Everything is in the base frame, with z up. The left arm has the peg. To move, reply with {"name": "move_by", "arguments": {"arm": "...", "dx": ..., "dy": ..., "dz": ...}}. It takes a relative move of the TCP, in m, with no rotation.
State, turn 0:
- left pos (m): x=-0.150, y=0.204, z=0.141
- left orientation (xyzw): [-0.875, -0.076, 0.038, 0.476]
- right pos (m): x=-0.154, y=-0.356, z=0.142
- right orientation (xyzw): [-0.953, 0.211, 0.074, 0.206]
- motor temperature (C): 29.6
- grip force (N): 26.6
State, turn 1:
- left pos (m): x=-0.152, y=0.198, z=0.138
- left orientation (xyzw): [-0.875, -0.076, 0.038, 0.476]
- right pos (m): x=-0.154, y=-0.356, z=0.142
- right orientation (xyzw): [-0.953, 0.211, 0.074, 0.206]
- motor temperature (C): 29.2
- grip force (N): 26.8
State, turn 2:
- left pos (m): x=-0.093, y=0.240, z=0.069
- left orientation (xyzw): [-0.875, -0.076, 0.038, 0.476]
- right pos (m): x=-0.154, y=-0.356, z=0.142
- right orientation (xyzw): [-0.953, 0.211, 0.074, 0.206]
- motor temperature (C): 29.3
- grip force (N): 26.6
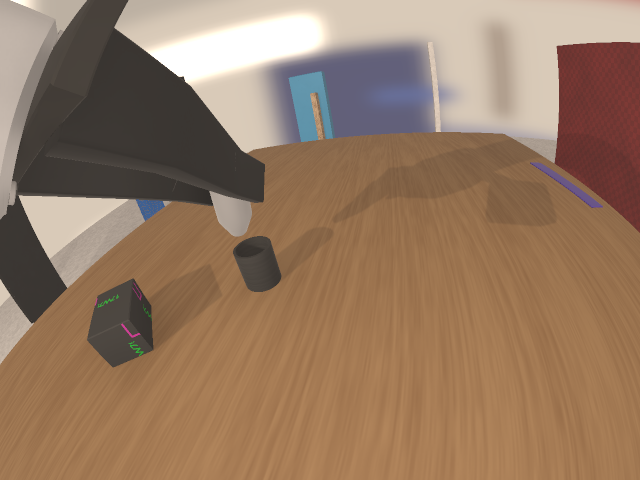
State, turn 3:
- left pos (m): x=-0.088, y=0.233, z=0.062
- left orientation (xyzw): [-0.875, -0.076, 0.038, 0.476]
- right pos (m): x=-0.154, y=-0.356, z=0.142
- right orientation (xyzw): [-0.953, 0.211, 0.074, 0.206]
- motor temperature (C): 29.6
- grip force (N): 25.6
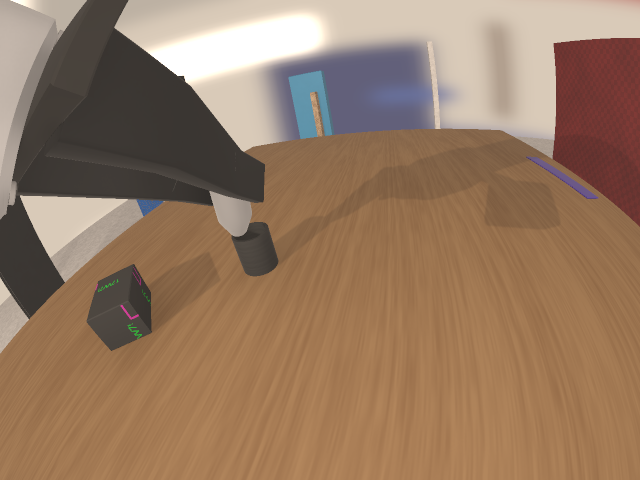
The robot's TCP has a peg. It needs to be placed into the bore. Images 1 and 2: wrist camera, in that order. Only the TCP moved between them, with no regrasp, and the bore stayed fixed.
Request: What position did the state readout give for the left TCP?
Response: x=-0.088, y=0.233, z=0.062
